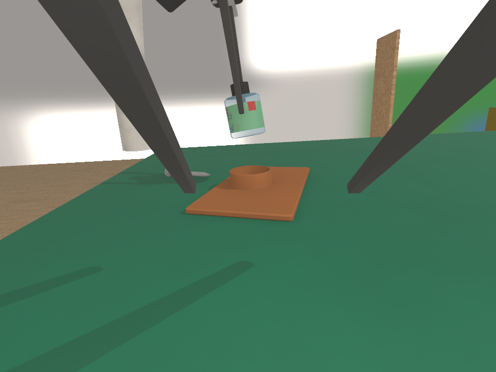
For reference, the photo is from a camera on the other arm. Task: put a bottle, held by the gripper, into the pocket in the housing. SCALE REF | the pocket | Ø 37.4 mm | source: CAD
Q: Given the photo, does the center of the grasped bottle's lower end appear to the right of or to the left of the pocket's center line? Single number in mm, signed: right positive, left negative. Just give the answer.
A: -0.1
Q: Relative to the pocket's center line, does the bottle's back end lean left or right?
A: Left
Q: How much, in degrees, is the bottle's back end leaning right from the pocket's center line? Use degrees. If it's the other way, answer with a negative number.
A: -8
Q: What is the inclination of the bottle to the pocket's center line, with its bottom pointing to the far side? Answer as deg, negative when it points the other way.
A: -5
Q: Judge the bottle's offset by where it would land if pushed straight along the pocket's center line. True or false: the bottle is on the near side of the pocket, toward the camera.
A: False
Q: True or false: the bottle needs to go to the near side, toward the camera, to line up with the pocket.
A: True
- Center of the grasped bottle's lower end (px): (248, 135)
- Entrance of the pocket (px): (250, 169)
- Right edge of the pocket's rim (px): (269, 168)
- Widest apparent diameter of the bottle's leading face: 31 px
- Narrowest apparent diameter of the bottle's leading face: 1 px
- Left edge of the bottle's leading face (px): (233, 138)
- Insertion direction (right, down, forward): [0.05, 0.96, 0.27]
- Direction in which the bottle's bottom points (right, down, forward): [0.18, 0.96, 0.19]
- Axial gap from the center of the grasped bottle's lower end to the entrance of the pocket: 29.5 mm
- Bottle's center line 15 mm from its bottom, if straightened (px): (247, 120)
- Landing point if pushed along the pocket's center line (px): (249, 164)
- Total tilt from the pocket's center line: 9°
